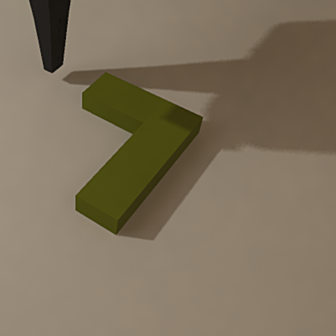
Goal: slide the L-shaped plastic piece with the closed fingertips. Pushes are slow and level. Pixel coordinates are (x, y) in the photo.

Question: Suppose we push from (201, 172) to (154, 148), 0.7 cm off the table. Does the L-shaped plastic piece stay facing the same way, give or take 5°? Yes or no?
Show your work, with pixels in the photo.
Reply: In the photo, it goes mostly left.
The center of mass is at (135, 141).
The push's line passes through the center of mass.
Pushing left, through the center of mass, slides it with almost no turn.
Answer: Yes
